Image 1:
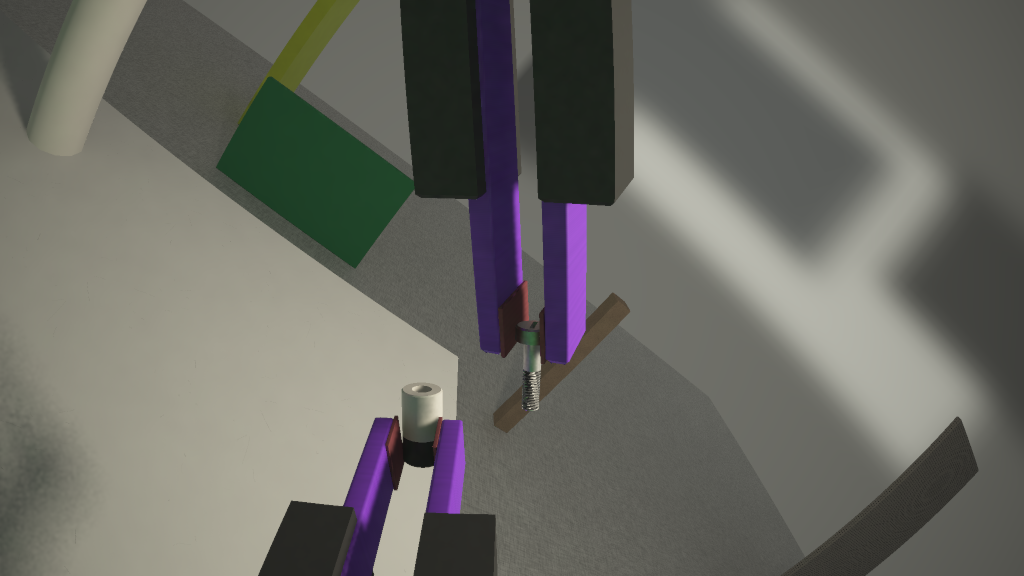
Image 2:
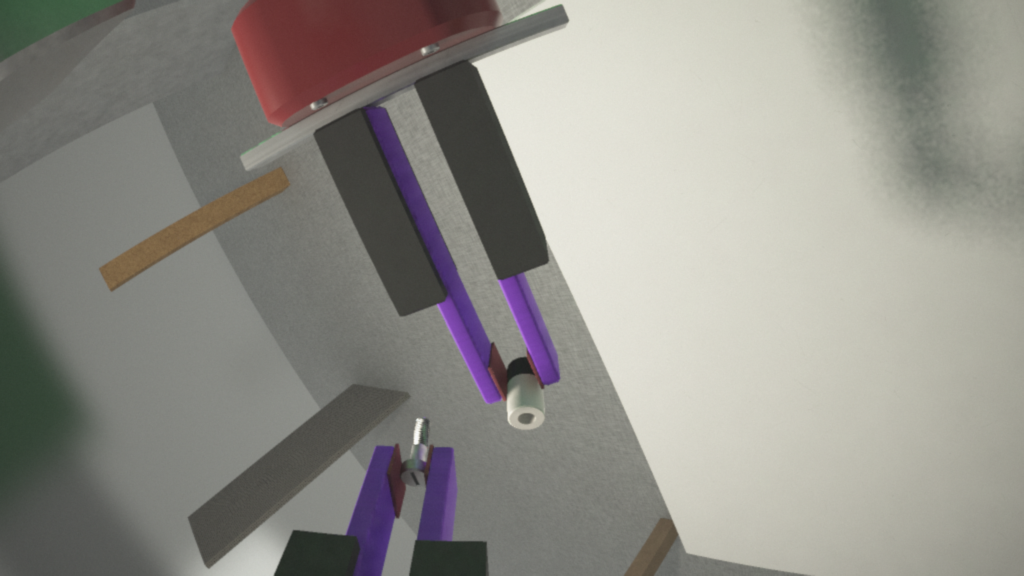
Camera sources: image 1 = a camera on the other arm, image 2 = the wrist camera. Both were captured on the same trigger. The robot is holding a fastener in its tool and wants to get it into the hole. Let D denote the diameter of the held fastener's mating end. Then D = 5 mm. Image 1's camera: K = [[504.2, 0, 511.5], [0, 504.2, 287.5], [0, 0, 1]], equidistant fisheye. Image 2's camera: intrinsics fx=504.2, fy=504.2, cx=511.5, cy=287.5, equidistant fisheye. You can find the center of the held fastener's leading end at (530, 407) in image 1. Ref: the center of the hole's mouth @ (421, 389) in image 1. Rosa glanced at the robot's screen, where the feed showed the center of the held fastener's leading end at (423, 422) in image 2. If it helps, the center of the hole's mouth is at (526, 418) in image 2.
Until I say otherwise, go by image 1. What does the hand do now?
Tilt the fastener's rear end 3° to the far side, pivoting on its tip. Shift the fastener 31.4 mm left and 13.7 mm to the far side. Then slide it straight in.
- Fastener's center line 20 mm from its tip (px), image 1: (533, 339)
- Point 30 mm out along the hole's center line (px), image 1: (423, 290)
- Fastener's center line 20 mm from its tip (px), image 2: (416, 468)
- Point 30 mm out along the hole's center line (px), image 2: (530, 495)
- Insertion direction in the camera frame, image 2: [-0.02, -0.57, 0.82]
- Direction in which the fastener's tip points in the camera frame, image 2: [-0.02, -0.52, 0.86]
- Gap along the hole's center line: 0.7 mm
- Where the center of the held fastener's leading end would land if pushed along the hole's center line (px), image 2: (423, 420)
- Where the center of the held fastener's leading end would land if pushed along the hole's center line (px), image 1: (530, 410)

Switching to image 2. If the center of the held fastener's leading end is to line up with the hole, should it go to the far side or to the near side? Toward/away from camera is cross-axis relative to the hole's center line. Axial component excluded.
Near side

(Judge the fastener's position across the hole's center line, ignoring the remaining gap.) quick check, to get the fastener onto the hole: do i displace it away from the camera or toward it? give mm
toward the camera, 3.6 mm
